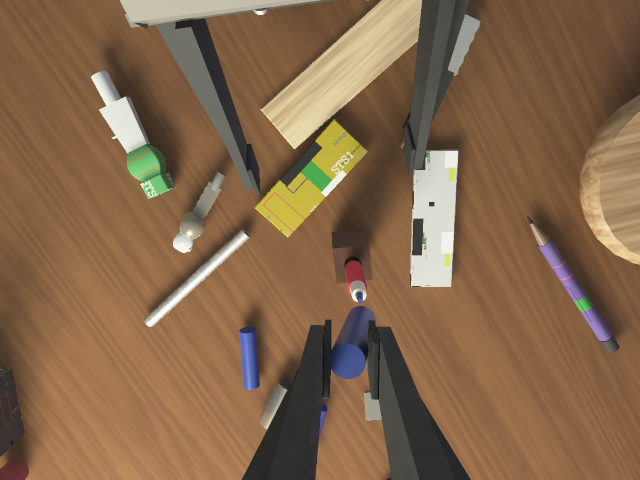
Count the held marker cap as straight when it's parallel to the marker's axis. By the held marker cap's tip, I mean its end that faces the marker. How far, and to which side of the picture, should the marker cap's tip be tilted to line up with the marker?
9° to the left

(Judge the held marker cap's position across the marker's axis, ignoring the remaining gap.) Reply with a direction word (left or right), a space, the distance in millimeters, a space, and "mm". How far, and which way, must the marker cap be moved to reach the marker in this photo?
right 1.1 mm

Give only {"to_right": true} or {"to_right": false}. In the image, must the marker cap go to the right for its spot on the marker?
{"to_right": true}

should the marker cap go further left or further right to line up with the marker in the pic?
further right

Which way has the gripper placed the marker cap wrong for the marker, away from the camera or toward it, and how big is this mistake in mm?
Toward the camera, 1.2 mm.

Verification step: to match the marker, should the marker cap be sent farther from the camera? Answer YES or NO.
YES

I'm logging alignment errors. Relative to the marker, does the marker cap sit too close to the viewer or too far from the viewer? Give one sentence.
It sits too close to the viewer.

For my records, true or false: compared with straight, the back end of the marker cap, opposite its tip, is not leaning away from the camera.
True
